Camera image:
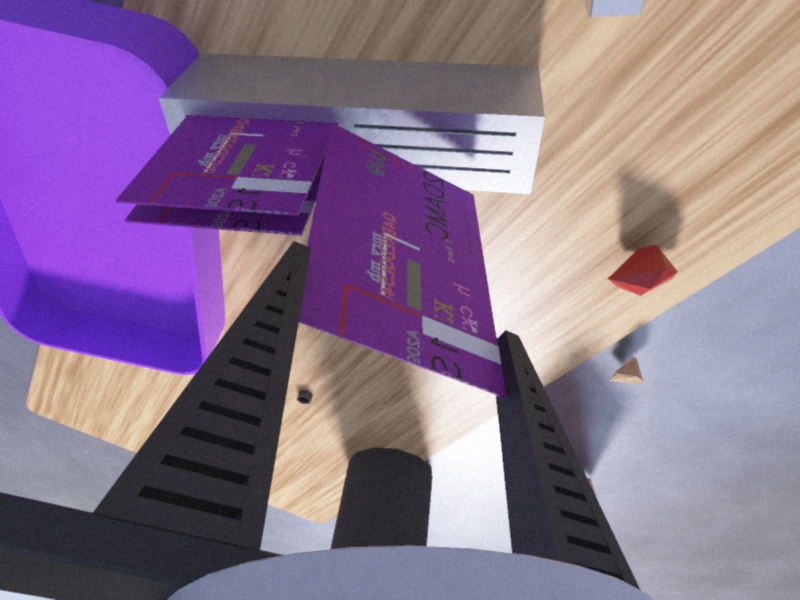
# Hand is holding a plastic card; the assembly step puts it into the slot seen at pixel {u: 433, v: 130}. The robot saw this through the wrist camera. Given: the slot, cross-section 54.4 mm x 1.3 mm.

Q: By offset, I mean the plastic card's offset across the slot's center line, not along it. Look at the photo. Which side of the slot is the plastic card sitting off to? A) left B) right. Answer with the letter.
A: A
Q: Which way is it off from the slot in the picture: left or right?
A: Left
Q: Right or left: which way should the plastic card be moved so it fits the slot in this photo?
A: right
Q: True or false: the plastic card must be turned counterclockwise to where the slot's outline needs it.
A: True
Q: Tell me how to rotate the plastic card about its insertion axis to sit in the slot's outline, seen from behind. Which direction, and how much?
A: Counterclockwise, 30 degrees
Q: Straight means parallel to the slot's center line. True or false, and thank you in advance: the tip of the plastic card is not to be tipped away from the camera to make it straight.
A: True
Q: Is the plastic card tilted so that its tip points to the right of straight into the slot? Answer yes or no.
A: no
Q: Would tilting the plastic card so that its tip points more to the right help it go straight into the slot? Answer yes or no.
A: yes
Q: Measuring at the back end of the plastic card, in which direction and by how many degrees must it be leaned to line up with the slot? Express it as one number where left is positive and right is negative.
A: +7°
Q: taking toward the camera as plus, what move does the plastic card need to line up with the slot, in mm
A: +7.5 mm
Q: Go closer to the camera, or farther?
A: Closer.
